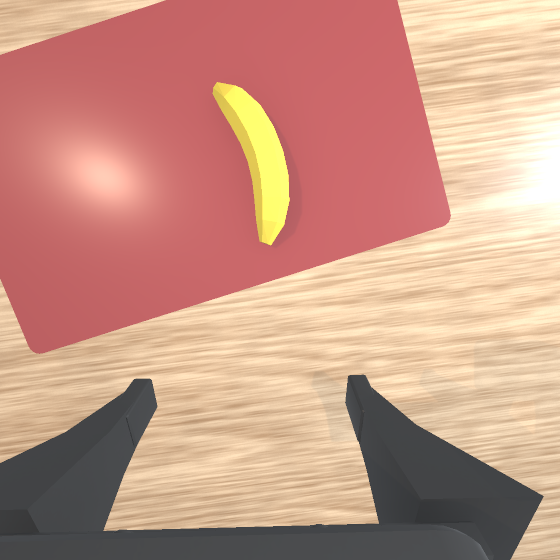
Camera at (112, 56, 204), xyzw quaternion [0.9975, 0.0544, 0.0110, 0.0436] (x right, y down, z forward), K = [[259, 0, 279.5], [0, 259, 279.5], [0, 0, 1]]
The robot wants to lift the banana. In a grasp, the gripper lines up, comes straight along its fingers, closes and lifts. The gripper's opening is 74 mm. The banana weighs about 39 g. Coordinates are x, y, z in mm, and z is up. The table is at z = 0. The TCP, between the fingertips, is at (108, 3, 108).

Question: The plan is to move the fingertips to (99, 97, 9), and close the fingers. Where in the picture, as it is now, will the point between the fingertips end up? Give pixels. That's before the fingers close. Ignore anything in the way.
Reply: (264, 198)

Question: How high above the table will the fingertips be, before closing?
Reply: 9 mm

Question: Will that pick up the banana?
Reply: Yes
